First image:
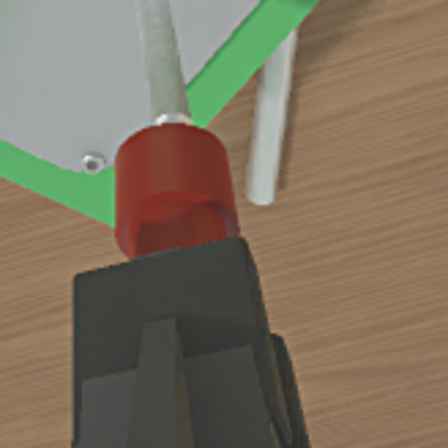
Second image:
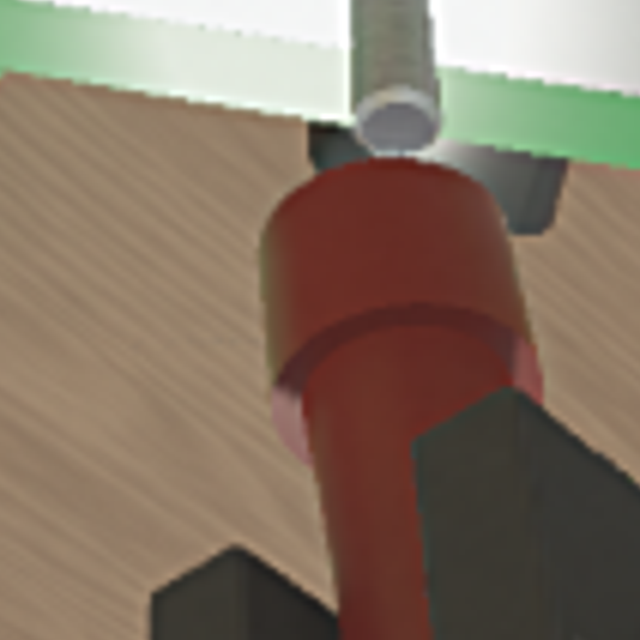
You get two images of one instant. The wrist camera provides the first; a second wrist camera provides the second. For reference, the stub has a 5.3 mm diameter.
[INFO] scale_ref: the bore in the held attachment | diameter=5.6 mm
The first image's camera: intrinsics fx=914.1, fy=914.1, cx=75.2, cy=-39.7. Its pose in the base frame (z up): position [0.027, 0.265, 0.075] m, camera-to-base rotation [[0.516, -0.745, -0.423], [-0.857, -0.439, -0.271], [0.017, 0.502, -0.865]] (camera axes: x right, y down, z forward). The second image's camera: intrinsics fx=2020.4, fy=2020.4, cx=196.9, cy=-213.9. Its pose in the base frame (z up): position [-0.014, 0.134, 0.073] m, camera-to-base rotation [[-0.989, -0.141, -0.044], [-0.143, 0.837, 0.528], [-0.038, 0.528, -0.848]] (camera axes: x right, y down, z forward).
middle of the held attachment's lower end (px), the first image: [171, 162]
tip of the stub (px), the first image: [173, 131]
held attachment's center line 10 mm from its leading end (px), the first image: [176, 228]
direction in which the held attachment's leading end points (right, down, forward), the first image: [0.02, -0.56, 0.83]
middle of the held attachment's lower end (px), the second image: [382, 247]
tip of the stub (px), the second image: [398, 129]
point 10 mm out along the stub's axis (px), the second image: [406, 253]
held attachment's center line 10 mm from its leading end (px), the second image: [405, 388]
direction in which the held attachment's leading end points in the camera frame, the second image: [-0.04, -0.54, 0.84]
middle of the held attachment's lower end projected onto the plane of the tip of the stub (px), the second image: [377, 152]
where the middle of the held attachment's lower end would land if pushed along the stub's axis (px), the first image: [164, 121]
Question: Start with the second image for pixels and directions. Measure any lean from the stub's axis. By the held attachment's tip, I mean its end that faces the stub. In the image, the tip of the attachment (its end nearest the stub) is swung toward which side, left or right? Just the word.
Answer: left
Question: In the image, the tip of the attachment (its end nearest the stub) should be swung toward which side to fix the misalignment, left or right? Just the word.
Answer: right
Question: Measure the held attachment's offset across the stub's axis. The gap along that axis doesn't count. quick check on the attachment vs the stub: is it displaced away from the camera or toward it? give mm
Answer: away from the camera, 1.7 mm
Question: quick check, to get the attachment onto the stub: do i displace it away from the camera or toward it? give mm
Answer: toward the camera, 1.7 mm
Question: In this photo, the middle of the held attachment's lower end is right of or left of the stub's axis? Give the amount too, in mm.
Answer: 1.3 mm left
